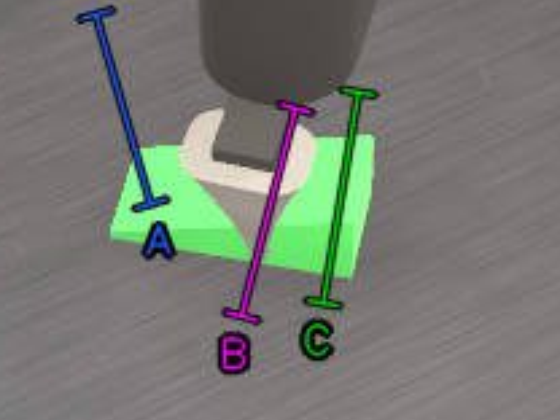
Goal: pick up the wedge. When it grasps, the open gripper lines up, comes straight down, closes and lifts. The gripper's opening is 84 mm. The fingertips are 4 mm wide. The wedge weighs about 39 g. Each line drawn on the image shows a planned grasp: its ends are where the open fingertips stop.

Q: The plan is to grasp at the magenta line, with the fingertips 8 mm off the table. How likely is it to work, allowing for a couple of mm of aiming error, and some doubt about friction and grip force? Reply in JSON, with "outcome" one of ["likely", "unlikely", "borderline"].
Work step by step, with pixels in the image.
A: Open fingertips: [241, 316] and [295, 108]
Way in: clear.
The fingers overlap it by 12 mm from their tips.
Width at the pads: 34 mm
Once gripped, the pads press on it head-on.
Weight: about 39 g
Center of mass: [274, 201], 1 mm horizontally from the middle of where it's gripped
The pads can hold that.
Answer: {"outcome": "likely"}
